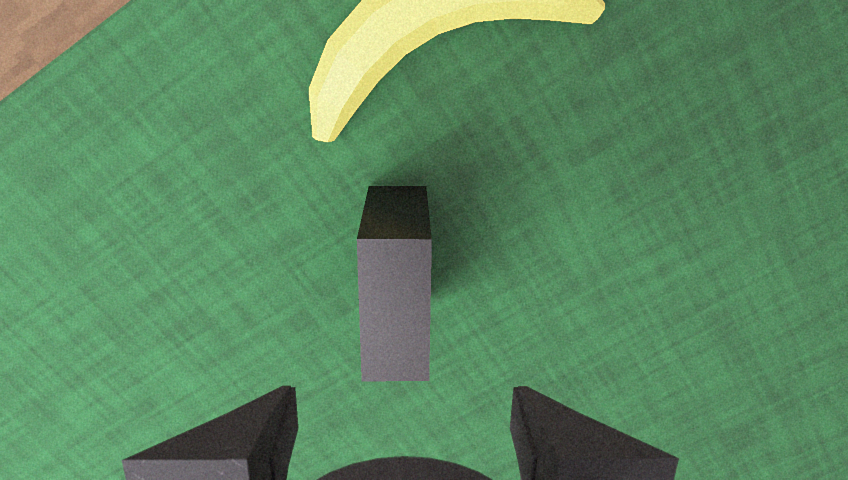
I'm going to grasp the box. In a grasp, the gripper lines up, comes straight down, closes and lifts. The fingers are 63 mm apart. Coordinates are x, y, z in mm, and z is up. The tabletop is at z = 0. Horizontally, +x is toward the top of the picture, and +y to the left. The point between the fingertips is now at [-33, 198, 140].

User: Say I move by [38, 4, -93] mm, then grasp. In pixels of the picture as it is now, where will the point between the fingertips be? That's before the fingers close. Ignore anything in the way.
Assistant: [395, 191]

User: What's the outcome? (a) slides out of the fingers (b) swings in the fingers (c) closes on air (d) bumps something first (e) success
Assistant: e

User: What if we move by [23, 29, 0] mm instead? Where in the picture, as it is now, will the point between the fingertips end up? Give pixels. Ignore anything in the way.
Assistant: [300, 341]

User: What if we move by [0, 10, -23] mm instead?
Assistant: [374, 363]

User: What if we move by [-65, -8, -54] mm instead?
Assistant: [425, 451]

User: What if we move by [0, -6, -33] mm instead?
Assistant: [421, 346]

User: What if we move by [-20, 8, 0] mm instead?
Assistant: [379, 461]
